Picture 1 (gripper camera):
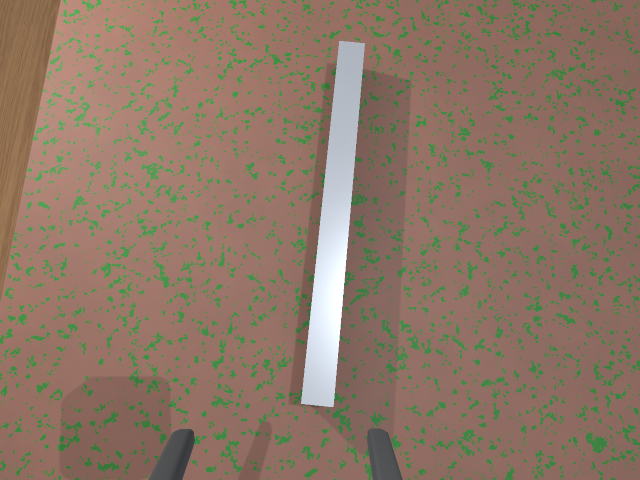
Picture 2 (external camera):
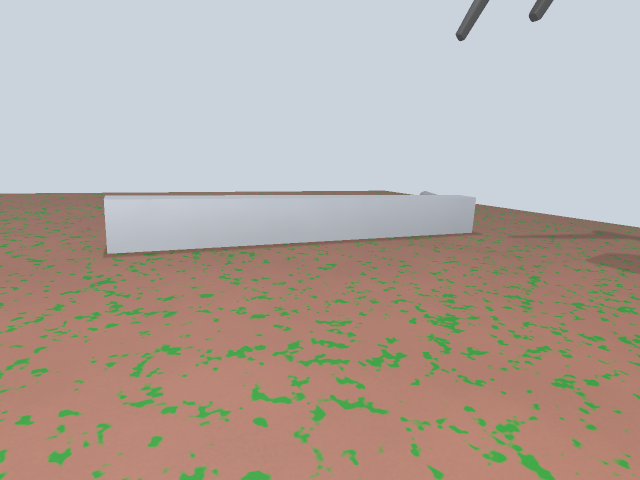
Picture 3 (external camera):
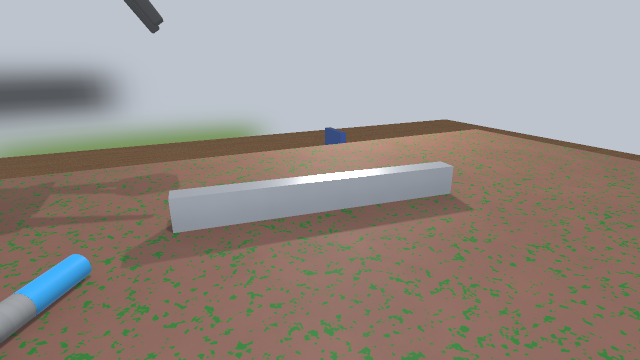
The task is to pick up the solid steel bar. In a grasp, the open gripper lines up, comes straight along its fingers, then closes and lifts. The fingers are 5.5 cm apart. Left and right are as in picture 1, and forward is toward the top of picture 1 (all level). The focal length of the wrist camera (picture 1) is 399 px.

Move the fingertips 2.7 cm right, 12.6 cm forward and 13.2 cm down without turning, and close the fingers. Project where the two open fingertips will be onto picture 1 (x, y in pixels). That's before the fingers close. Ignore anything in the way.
[299, 202] and [375, 203]

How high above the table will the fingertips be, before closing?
2.0 cm

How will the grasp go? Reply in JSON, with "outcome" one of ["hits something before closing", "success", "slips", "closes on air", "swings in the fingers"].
{"outcome": "success"}

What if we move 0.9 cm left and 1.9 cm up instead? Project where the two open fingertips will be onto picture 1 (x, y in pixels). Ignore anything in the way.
[140, 452] and [343, 452]

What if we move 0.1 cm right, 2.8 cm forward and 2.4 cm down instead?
[219, 344] and [359, 344]

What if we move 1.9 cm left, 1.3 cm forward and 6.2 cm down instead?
[193, 377] and [309, 377]

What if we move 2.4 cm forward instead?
[200, 356] and [365, 356]
